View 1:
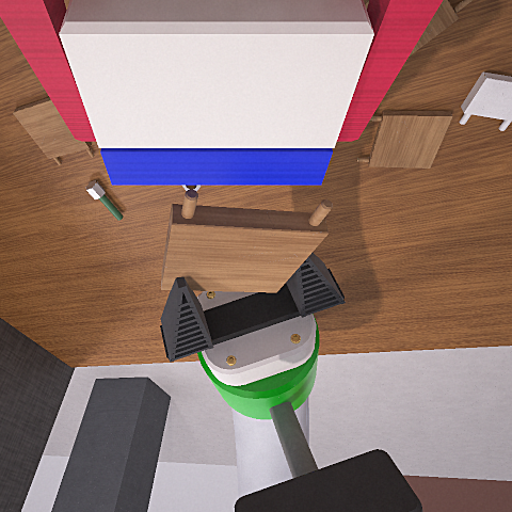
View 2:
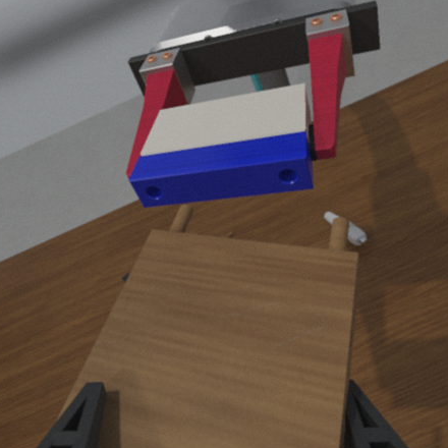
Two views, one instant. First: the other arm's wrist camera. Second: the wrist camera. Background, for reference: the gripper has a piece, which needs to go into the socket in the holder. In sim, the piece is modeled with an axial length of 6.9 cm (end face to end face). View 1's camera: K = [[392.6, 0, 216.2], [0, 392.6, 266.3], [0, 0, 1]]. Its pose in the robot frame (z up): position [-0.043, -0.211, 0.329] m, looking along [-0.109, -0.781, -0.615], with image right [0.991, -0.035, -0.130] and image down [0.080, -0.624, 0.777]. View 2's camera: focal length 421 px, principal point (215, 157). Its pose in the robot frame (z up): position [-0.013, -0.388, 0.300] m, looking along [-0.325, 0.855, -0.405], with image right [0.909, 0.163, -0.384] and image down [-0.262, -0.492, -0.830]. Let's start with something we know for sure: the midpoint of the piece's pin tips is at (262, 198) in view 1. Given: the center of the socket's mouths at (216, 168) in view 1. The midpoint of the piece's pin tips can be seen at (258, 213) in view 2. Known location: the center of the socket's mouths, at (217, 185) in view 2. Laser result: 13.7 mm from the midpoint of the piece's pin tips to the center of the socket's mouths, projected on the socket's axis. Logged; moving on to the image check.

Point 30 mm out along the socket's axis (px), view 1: (216, 228)
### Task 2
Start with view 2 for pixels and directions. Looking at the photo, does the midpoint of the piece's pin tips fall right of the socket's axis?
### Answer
Yes
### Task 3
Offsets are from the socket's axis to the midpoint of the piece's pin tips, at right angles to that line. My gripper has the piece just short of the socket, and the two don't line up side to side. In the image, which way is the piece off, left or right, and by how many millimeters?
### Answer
Right, 13 mm
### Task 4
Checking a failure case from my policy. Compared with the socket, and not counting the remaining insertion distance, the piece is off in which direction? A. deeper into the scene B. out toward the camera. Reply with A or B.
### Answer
B
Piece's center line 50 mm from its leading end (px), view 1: (228, 266)
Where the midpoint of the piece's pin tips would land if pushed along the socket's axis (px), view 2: (262, 180)
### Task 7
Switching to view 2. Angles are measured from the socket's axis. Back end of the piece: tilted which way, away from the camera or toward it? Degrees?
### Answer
Away from the camera, 7°
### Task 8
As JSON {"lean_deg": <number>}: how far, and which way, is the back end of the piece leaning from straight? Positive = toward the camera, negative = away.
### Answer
{"lean_deg": -7}
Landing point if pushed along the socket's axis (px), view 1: (267, 167)
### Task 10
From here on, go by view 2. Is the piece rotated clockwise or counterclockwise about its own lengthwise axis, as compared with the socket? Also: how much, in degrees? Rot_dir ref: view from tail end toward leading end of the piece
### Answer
Clockwise, 3°
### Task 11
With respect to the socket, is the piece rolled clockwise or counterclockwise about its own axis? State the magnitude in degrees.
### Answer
Clockwise, 3°
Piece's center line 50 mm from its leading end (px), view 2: (199, 409)
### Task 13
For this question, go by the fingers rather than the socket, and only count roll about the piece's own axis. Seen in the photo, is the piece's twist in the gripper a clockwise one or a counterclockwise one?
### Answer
It's a counterclockwise twist.
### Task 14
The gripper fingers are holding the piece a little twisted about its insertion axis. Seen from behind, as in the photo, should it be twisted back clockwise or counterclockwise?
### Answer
Clockwise
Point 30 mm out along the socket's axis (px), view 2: (200, 265)
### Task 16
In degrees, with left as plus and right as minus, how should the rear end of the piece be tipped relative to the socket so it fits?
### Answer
-9°
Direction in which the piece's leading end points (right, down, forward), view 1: [0.18, -0.42, -0.89]
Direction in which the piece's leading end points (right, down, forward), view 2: [0.30, -0.69, 0.65]
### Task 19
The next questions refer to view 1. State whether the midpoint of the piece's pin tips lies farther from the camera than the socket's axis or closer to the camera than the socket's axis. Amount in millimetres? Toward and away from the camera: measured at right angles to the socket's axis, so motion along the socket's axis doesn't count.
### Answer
Farther, 1 mm
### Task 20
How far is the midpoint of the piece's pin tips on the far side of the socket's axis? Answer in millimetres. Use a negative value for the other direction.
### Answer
1
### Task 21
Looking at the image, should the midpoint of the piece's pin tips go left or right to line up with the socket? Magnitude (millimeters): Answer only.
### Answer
Left, 14 mm
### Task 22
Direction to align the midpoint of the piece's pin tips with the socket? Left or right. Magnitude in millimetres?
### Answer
Left, 14 mm
